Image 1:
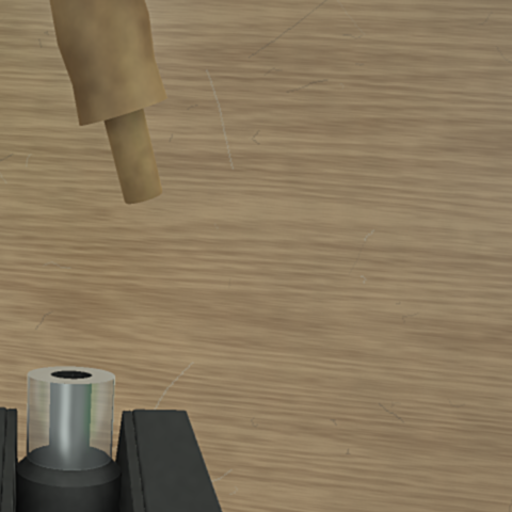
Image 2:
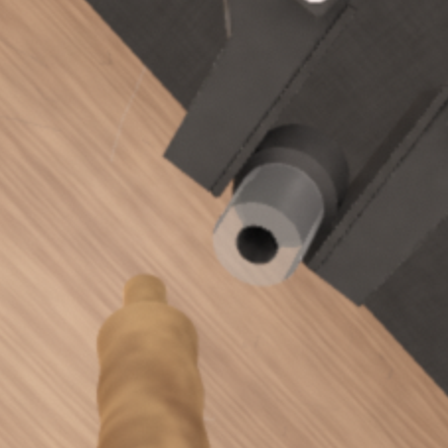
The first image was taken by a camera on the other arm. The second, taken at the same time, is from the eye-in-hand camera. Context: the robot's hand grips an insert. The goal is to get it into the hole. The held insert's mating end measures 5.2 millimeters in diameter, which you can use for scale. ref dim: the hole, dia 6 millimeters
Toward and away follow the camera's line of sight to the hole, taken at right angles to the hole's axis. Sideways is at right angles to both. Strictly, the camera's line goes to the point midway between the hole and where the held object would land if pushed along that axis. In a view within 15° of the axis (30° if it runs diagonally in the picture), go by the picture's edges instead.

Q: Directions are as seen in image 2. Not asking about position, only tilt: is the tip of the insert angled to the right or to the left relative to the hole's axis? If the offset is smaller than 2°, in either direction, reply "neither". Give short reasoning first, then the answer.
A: Tip at (144, 291)
20 mm back along its center line: (150, 391)
If it were straight, that would be at (81, 384)
The difference has a component of 62.0 px to the right
At about 9.31 px/mm, that's 62.0 / 9.31 = 6.7 mm
Its rear end leans asin(6.7 / 20) = 20° that way, so its tip points to the left
Answer: left

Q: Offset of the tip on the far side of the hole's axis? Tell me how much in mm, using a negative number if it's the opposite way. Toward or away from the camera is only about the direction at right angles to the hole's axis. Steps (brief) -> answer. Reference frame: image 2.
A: Image 2: tip at (144, 291), hole at (256, 245)
Image 1: tip at (143, 197), hole at (71, 374)
Let g be the gap along the axis, d the offset away from image 2's camera, and s the offset to the right in image 2
s ≈ -8.9 mm
In image 2 it looks 11.4 mm out along the axis: 0.54 g + 0.84 d + 0.04 s = 11.4
In image 1 it looks 24.0 mm out along the axis: 0.98 g + 0.2 d - 0.03 s = 24.0
Solving: g = 24.6 mm, d = -1.8 mm
Answer: -1.8
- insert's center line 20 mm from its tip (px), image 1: (104, 37)
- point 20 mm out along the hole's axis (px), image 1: (75, 231)
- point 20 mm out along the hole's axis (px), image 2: (212, 321)
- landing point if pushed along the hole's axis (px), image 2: (207, 199)
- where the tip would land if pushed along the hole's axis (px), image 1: (134, 377)

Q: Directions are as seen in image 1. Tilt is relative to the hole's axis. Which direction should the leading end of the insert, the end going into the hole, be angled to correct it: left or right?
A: left
